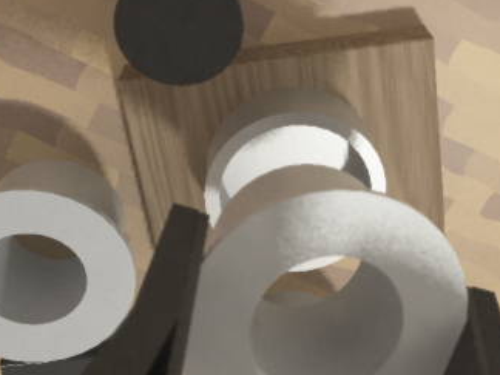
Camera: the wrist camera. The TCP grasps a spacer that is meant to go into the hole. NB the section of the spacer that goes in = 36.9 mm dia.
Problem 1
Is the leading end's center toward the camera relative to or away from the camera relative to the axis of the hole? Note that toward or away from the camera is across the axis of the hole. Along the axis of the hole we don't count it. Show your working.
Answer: Leading end at [300, 248], hole at [296, 195]
Gap along the axis ≈ 32.1 mm
Pushed straight in, it lands at [291, 174]
Its miss has a component of 21.4 px toward the camera
Scale that way ≈ 3.62 px/mm
Offset = 21.4 / 3.62 = 5.9 mm
=> Toward

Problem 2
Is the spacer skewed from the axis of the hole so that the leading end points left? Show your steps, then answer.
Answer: Leading end at [300, 248]
20 mm back along its center line: [318, 300]
If it were straight, that would be at [308, 310]
The difference has a component of 11.7 px right
At about 5.58 px/mm, that's 11.7 / 5.58 = 2.1 mm
Its back end leans asin(2.1 / 20) = 6° that way, so its leading end points left
=> Yes

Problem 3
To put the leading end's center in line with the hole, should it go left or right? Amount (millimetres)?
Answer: 0.5 mm right

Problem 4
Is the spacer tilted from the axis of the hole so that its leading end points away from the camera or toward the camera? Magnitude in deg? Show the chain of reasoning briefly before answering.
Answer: If it were straight, the spacer would be seen about 34° from end-on
It's seen about 29° from end-on
Its back end leans 34 - 29 = 5° toward the camera, so its leading end points away from the camera
=> 5 degrees away

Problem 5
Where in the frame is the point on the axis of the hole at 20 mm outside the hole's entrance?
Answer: [302, 240]

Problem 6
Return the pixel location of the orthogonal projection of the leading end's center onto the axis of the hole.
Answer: [306, 272]
